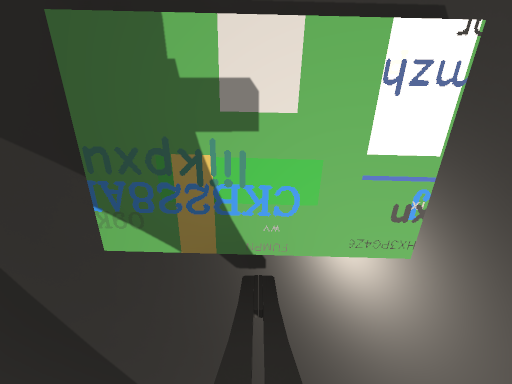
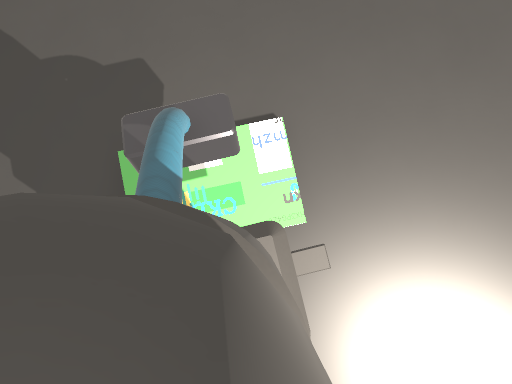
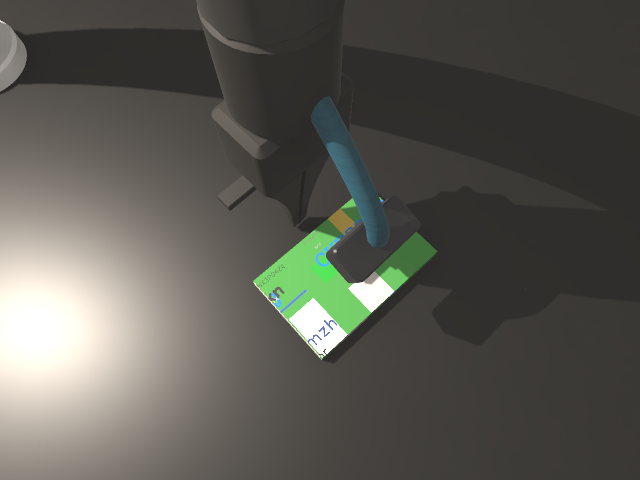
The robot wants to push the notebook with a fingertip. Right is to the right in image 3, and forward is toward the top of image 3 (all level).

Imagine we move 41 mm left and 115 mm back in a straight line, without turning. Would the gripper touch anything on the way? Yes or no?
Yes
